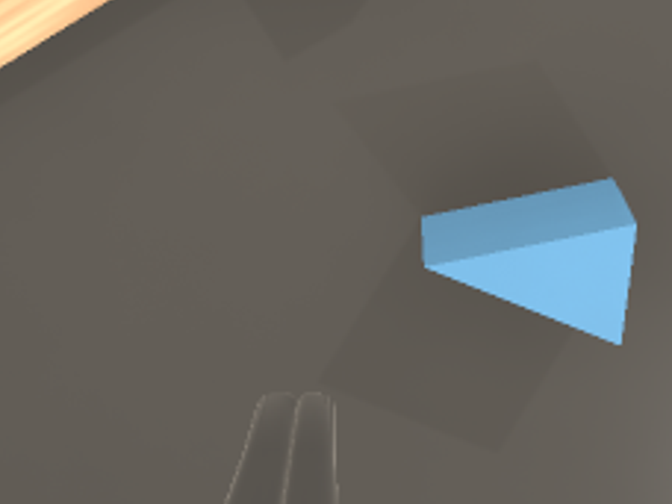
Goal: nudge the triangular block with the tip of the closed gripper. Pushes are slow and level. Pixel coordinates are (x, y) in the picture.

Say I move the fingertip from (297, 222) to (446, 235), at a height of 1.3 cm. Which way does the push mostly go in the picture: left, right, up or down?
right

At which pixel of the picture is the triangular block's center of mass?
(552, 252)

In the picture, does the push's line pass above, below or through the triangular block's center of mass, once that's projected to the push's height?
Through it

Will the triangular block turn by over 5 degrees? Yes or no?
No
